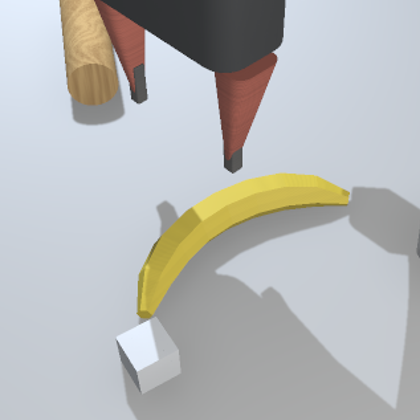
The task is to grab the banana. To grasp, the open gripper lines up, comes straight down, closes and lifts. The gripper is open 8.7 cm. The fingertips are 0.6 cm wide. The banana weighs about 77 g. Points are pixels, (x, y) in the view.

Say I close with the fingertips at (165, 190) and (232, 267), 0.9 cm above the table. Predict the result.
It's held firmly, and lifts cleanly.
